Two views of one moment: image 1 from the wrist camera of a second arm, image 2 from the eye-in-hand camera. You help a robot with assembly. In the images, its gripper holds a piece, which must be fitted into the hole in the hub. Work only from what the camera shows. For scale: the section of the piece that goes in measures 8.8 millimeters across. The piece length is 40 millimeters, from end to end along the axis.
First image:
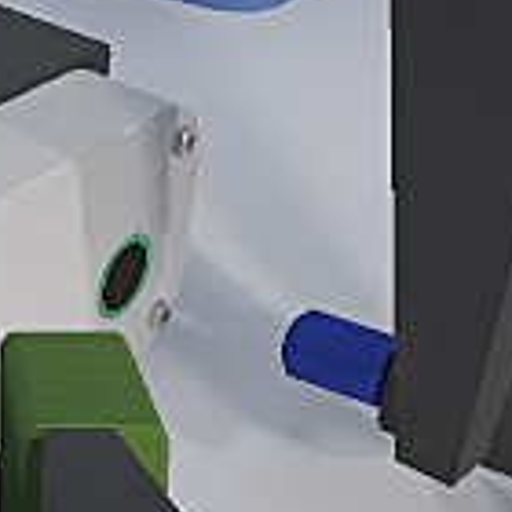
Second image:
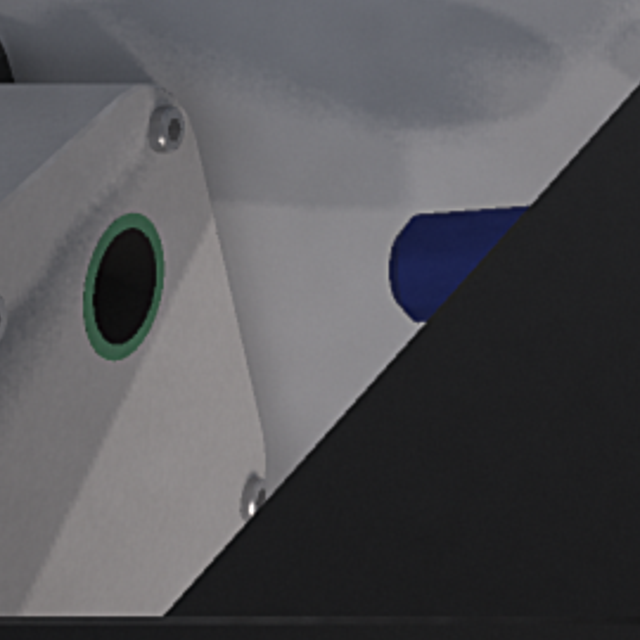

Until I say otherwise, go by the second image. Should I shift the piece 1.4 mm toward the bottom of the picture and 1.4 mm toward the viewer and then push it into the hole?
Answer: Not yet. That move goes the wrong way. Swing the piece's back end 4 deg toward the bottom of the picture and 5 deg away from the viewer, pivoting on its tip. Move the piece 1.4 mm toward the bottom of the picture and 1.4 mm away from the viewer. Then slide it straight in.
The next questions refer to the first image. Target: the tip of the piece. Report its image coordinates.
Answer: [292, 339]
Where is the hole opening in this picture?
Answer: [124, 276]
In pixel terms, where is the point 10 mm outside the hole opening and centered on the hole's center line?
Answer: [189, 305]
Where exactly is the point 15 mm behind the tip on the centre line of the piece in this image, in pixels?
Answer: [410, 380]
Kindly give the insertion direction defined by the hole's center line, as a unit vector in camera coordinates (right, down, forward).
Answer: [-0.74, -0.41, 0.54]
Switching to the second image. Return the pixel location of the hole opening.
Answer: [125, 285]
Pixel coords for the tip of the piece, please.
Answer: [403, 268]
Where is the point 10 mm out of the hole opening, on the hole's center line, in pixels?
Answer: [245, 285]
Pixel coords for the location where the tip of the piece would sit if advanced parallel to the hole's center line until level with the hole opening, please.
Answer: [118, 268]
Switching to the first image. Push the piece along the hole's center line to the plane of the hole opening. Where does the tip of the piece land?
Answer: [133, 269]
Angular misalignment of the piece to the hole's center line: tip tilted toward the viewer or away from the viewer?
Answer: toward
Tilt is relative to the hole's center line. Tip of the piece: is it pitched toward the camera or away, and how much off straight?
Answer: Toward, 4°
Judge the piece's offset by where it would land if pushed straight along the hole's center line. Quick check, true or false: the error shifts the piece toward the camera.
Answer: False
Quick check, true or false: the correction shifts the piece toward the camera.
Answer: True
